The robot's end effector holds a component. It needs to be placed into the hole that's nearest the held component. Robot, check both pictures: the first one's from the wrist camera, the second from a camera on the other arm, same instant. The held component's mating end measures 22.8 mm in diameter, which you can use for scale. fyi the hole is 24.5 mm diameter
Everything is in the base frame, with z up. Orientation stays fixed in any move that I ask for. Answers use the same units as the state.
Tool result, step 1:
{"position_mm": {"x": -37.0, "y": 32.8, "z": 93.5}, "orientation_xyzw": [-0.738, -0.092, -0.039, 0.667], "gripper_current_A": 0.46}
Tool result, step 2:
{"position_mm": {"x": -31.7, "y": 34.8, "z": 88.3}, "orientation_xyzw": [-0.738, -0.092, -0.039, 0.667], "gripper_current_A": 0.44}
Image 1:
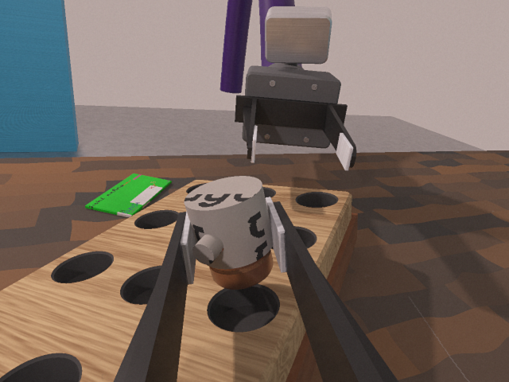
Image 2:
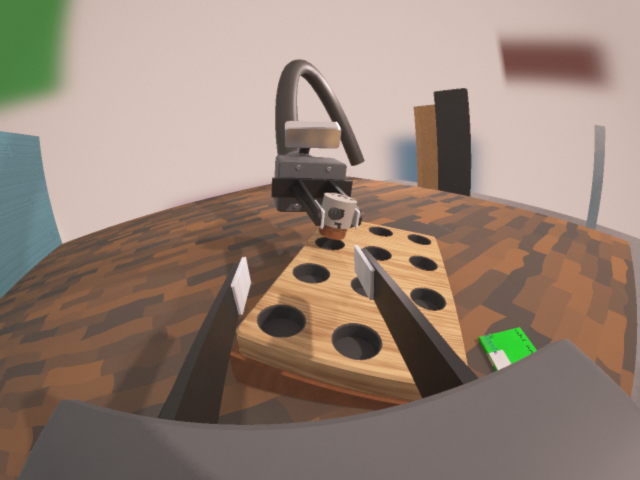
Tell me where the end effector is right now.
{"x": -31.7, "y": 34.8, "z": 88.3}

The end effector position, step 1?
{"x": -37.0, "y": 32.8, "z": 93.5}

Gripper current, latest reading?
0.44 A
